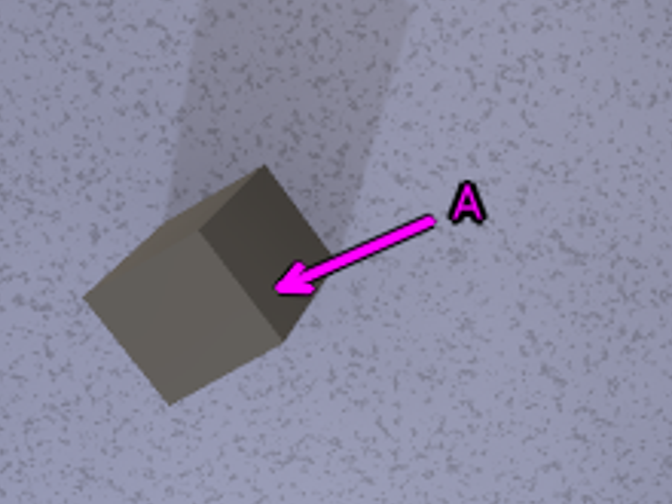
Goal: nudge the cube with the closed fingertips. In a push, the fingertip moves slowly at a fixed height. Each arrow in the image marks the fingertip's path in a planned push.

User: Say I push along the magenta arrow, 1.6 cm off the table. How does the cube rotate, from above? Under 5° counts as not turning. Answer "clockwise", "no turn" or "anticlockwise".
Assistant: clockwise
